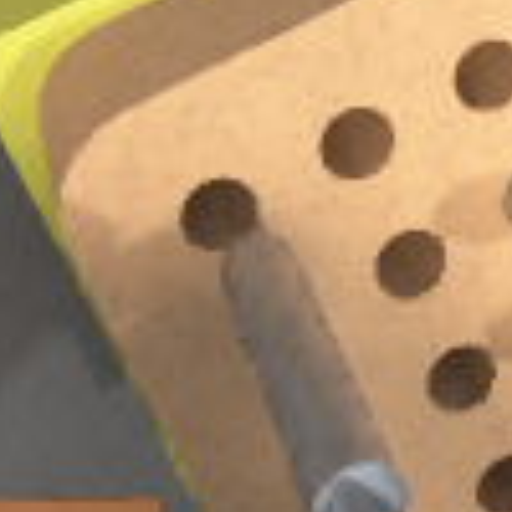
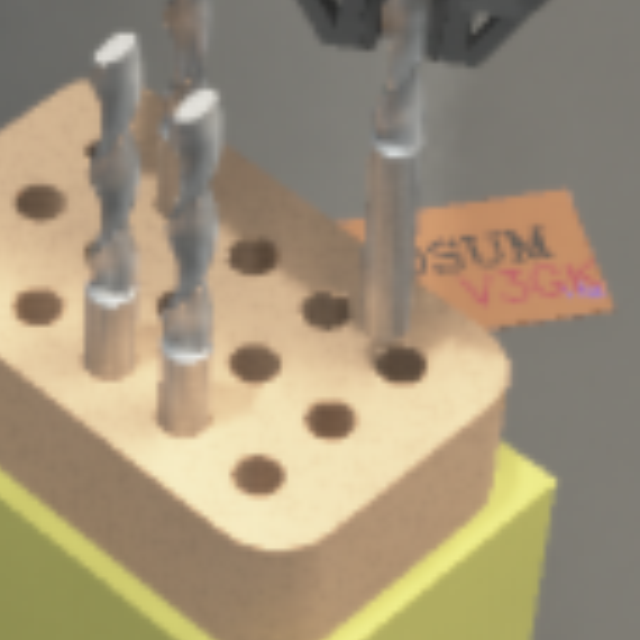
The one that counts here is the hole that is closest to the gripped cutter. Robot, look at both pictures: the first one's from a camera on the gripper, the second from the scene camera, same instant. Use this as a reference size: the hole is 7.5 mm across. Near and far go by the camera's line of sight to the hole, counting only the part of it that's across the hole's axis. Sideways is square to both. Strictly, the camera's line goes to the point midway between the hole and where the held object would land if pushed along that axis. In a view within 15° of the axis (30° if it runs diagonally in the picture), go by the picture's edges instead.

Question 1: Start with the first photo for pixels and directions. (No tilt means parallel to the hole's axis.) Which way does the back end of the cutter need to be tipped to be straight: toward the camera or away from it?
The back end needs to be tipped toward the camera.
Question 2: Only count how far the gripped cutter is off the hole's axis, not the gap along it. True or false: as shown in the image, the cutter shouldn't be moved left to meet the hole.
False
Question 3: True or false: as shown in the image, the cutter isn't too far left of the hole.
True
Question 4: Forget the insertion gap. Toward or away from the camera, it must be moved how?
Toward the camera
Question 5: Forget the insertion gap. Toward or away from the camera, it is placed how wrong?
Too far away from the camera
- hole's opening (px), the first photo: (220, 215)
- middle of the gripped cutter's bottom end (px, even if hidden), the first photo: (257, 264)
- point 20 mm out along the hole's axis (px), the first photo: (263, 315)
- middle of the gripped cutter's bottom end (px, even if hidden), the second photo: (384, 326)
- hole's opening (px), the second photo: (400, 364)
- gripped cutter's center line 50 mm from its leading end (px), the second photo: (402, 61)
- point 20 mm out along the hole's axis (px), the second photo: (411, 268)
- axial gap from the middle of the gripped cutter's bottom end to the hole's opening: 6.7 mm
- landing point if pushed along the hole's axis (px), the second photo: (381, 358)
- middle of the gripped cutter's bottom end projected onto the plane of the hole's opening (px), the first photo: (242, 232)
